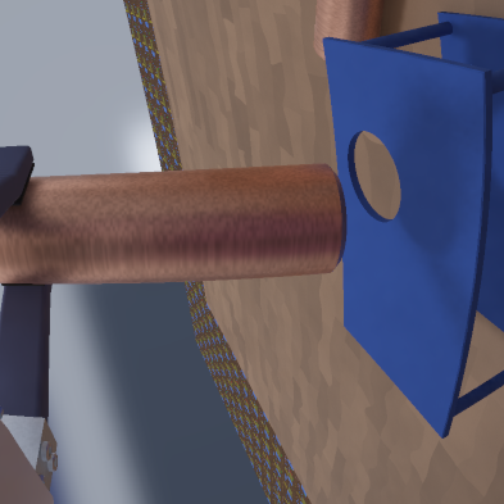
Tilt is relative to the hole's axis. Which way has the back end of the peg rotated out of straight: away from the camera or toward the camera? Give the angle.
Away from the camera, 8°
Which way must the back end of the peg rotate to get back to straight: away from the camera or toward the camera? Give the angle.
Toward the camera, 8°
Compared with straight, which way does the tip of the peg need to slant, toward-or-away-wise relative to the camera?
Away from the camera
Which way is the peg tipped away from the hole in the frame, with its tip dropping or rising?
dropping
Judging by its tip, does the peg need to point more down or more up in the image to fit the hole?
up
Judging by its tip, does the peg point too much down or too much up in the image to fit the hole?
down
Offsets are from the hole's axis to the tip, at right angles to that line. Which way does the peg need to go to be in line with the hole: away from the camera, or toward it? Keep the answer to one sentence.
It needs to go away from the camera.
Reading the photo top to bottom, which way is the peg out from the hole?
Toward the bottom
